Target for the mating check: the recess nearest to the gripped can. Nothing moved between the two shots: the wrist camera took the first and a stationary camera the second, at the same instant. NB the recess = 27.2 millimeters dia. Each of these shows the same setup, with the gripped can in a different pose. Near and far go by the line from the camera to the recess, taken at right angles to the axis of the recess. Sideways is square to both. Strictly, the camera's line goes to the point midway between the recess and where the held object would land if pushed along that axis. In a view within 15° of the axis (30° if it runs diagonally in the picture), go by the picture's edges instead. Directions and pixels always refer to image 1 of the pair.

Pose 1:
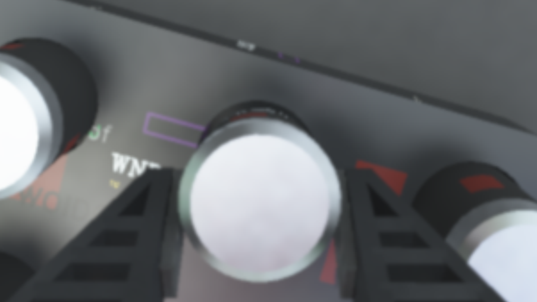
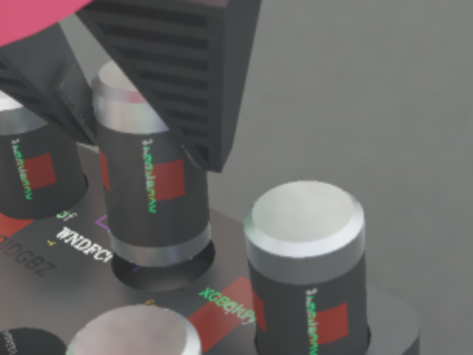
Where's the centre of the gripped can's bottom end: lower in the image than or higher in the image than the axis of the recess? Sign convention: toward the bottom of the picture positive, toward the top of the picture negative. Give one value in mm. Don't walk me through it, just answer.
0
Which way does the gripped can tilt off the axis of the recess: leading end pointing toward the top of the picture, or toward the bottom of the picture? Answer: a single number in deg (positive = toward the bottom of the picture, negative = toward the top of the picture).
7
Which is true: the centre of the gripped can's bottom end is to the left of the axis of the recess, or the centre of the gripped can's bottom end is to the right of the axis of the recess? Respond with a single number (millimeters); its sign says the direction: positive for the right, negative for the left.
0
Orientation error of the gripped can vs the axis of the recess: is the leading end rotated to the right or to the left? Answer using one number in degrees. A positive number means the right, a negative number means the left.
-1
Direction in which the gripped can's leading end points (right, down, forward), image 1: [-0.01, -0.10, 1.00]

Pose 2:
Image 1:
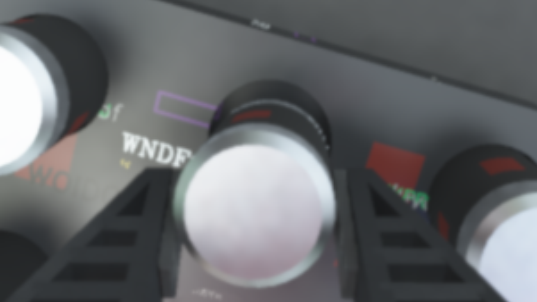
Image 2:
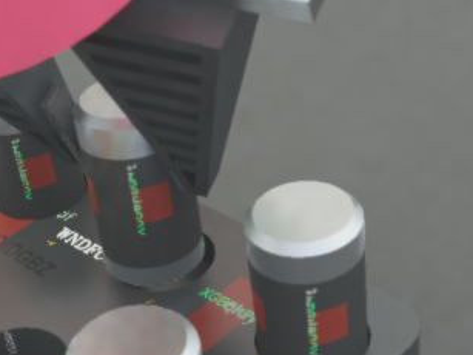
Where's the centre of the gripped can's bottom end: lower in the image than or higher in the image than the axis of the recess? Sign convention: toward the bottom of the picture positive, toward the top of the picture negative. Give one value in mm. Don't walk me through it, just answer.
3
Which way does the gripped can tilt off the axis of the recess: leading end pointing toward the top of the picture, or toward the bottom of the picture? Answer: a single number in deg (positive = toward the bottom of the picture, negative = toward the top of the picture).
3
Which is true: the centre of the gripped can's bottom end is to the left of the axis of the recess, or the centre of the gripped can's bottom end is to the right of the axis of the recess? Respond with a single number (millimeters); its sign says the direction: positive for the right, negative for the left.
0
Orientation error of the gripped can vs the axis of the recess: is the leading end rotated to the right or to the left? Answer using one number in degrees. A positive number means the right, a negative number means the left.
2
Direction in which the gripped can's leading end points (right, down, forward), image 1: [0.06, -0.17, 0.98]

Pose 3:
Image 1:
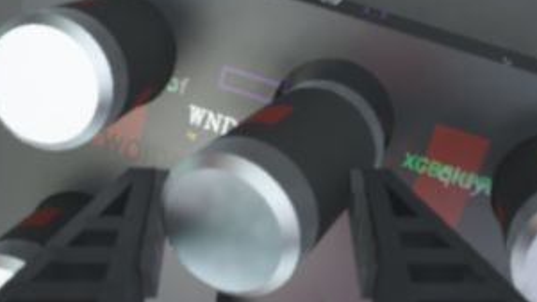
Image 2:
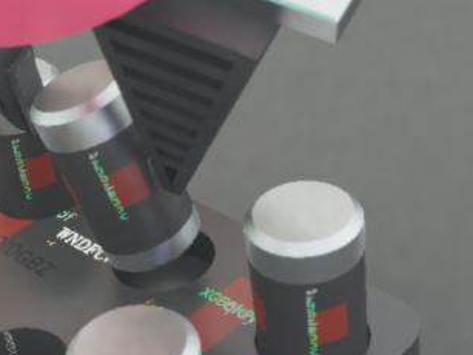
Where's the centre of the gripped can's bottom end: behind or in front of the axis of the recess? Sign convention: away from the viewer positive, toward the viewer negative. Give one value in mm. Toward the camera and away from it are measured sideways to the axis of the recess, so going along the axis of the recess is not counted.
2
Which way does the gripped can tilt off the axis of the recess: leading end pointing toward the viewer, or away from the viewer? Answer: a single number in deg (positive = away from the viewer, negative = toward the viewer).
-9
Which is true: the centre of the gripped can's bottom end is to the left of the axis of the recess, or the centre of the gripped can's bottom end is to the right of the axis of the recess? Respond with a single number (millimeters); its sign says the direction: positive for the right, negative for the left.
1
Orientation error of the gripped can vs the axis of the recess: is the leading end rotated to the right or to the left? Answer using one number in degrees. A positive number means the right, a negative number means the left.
12
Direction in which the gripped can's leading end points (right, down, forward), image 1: [0.43, -0.34, 0.84]

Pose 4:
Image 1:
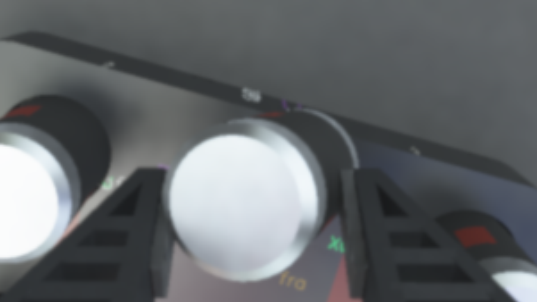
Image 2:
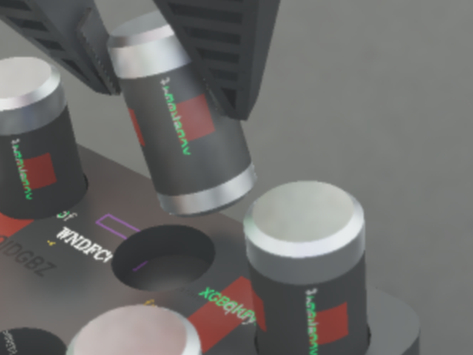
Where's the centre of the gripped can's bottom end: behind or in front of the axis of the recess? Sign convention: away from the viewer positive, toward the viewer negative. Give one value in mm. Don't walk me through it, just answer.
-13
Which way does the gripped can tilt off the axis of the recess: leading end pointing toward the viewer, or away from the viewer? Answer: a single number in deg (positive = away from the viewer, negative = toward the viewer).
9
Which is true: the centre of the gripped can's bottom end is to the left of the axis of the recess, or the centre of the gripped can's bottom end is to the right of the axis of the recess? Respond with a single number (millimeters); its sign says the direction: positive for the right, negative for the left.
10
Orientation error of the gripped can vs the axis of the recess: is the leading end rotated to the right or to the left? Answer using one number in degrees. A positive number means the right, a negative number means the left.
15
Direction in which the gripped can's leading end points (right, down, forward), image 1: [0.27, -0.10, 0.96]

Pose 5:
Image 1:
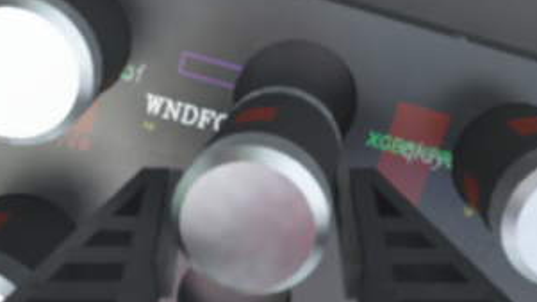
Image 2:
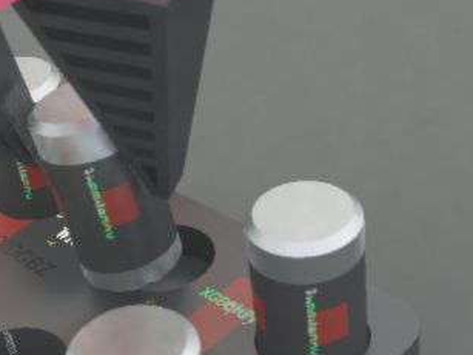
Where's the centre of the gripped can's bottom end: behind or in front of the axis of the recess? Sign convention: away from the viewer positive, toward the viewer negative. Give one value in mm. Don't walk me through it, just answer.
8
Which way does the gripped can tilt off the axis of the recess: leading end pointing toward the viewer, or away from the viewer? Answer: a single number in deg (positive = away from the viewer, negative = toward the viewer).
2
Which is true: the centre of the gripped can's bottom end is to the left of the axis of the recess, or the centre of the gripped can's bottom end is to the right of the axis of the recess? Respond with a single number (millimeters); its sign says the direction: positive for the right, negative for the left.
-4
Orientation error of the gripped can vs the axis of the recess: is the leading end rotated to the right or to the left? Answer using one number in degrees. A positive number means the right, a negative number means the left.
8
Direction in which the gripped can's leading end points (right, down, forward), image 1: [0.14, -0.29, 0.95]
